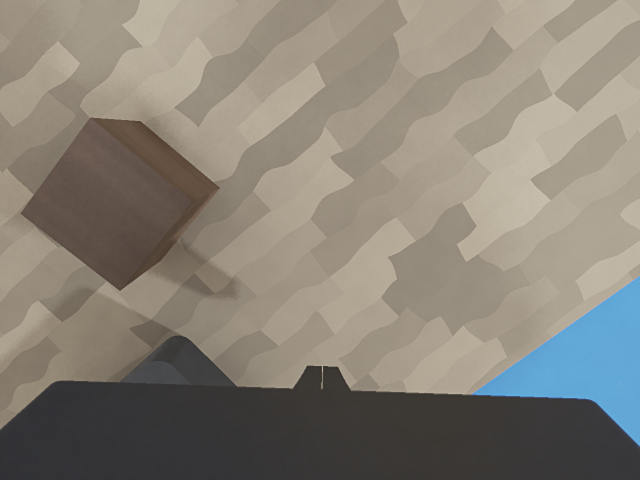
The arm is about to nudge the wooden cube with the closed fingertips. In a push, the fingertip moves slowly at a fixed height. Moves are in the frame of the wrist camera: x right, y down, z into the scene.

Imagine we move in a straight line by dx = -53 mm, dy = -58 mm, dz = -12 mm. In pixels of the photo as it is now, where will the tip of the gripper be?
(126, 175)

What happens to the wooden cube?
It slides, and turns counterclockwise by about 40° (seen from above).

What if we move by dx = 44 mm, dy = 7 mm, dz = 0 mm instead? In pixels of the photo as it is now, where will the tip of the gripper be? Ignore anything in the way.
(469, 398)

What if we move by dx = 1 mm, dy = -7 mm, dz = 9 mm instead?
(324, 345)

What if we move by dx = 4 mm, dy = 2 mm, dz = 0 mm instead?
(335, 379)
